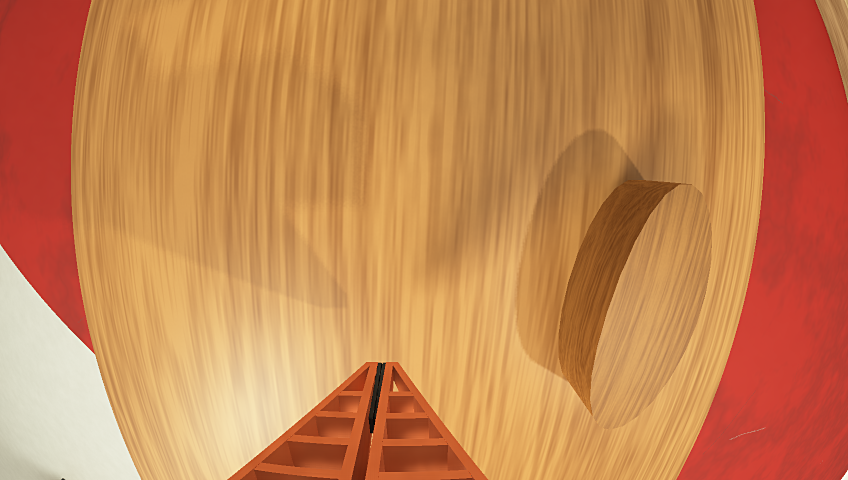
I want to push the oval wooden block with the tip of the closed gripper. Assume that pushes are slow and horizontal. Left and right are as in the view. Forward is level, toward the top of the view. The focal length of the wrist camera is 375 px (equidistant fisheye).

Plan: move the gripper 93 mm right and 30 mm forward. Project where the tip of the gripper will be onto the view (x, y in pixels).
(683, 260)

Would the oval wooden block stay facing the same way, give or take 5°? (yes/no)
no

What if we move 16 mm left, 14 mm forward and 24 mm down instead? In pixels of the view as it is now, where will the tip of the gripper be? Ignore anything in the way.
(338, 295)

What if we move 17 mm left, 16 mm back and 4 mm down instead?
(331, 404)
